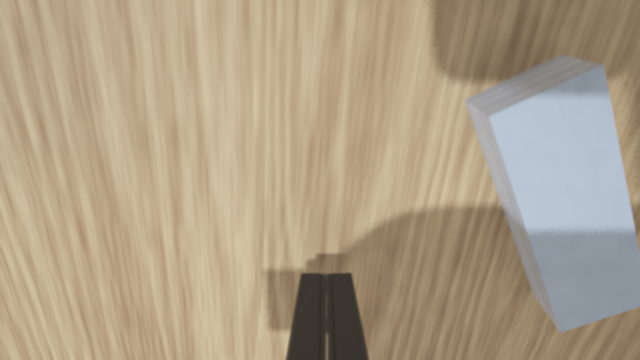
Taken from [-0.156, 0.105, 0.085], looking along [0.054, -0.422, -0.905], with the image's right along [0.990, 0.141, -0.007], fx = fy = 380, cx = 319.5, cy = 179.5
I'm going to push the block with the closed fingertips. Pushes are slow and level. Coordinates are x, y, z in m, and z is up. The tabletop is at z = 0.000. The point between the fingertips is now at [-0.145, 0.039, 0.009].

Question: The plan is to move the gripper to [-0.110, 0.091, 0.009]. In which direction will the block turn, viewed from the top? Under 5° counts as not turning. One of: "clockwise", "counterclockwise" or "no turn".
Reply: clockwise

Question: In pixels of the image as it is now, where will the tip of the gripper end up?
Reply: [536, 113]

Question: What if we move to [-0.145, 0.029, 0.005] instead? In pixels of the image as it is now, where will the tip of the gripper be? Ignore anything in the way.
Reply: [320, 307]

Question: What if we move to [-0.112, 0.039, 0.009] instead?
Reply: [450, 304]
